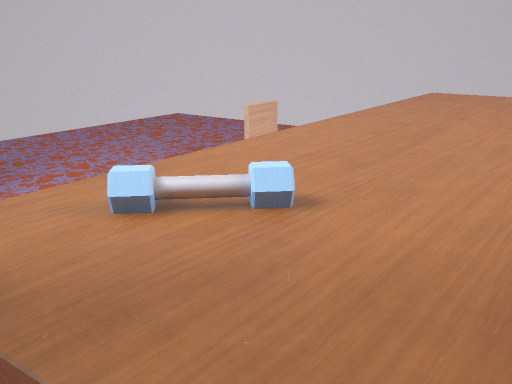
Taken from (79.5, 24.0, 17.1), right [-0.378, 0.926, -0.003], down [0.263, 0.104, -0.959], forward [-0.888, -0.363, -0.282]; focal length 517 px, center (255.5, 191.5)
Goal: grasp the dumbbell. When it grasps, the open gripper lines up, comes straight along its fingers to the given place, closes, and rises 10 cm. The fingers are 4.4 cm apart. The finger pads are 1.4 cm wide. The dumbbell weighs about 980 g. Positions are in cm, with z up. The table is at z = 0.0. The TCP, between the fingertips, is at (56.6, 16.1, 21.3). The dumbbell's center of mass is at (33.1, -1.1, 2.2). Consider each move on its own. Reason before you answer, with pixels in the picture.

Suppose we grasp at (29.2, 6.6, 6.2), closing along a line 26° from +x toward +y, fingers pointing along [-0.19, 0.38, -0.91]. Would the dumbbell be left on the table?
Open fingertips: (282, 143) and (287, 152)
Their height above the table: 6.2 cm
Way in: clear.
Between the pads: nothing. They close 1.6 cm short of it.
Answer: Yes

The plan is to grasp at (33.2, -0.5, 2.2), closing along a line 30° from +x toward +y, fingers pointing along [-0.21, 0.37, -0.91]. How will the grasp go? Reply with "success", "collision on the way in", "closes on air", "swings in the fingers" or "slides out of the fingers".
Open fingertips: (206, 182) and (207, 193)
Their height above the table: 2.2 cm
Way in: clear.
The fingers overlap it by 1.7 cm from their tips.
Width at the pads: 2.3 cm
Once gripped, the pads press on it head-on.
Weight: about 980 g
Center of mass: (202, 186)
The pads can hold that.
Answer: success
